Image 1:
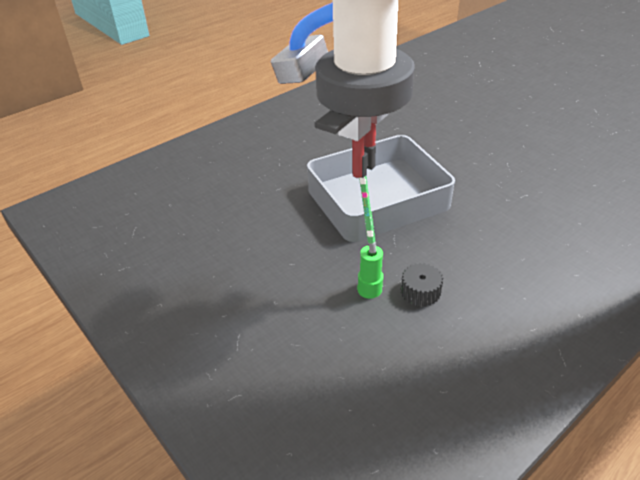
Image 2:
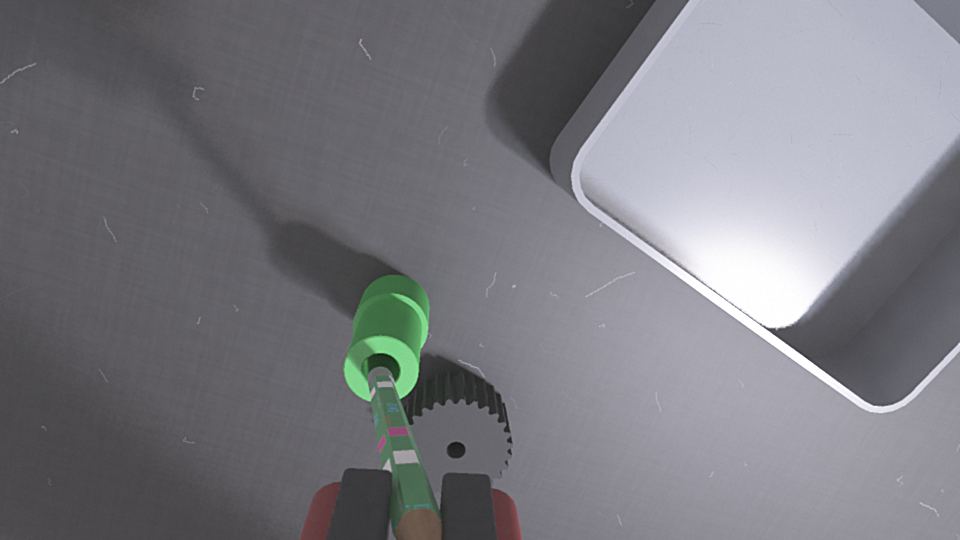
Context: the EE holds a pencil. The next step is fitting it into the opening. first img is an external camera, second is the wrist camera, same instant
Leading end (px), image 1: (372, 251)
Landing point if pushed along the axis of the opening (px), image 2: (380, 375)
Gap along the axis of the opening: 2.0 mm
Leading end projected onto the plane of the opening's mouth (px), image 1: (372, 253)
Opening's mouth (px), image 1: (371, 252)
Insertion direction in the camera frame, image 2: [-0.05, -0.29, 0.96]
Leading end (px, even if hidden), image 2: (379, 378)
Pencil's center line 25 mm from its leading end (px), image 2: (385, 398)
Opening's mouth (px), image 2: (380, 370)
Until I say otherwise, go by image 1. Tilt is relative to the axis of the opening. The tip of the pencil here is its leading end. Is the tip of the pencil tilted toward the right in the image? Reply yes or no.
yes
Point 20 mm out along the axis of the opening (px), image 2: (373, 402)
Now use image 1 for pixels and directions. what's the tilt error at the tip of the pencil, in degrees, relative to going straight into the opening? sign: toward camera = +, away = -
+15°
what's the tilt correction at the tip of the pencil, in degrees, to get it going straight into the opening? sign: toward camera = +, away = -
-15°
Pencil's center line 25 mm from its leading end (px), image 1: (370, 230)
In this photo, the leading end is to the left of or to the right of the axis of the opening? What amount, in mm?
1.4 mm right
